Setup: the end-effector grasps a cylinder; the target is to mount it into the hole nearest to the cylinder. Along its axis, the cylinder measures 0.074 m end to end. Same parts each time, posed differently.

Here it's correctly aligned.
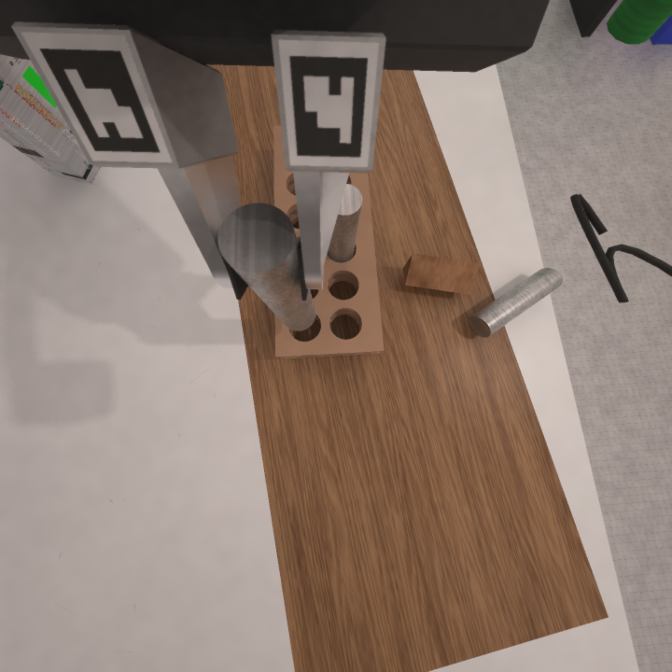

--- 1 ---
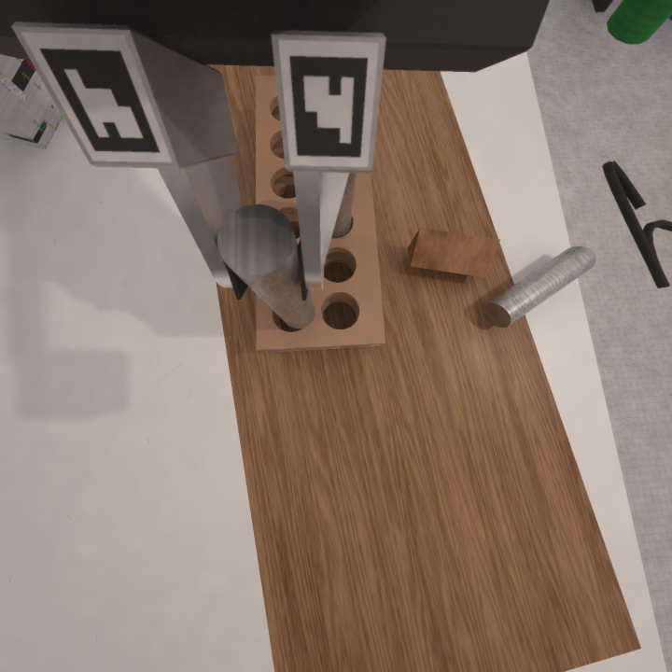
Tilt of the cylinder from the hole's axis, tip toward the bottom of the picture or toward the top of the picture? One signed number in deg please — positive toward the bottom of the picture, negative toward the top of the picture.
0

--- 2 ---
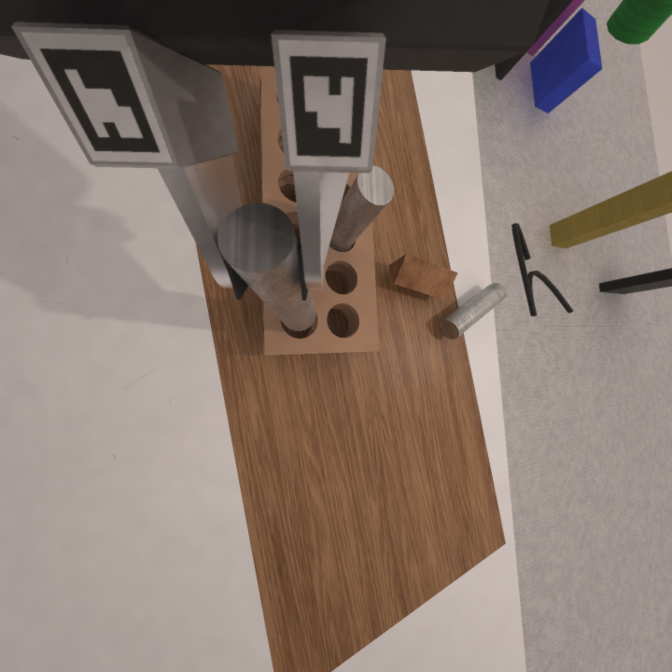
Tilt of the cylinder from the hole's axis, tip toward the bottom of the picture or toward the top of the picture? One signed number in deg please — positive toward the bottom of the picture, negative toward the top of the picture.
5
